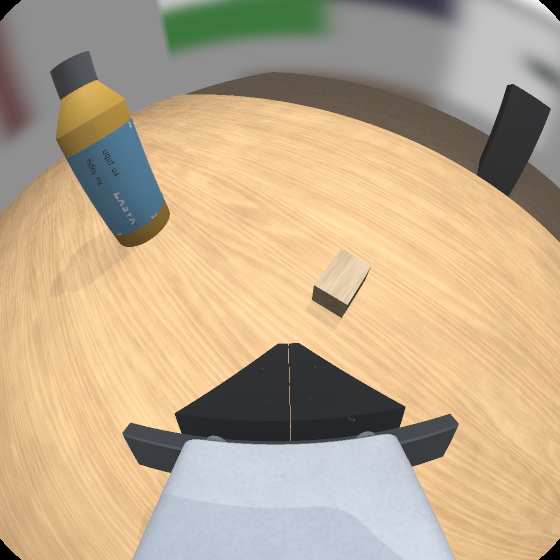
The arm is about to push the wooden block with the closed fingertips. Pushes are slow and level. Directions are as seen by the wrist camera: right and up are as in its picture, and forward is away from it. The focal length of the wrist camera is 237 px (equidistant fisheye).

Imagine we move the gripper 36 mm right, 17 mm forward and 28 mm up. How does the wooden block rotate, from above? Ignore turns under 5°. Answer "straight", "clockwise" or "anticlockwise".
anticlockwise

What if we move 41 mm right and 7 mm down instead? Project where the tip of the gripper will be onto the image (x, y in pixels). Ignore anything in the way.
(369, 366)

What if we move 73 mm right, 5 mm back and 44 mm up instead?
(431, 265)

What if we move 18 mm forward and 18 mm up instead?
(287, 313)

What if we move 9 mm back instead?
(289, 361)
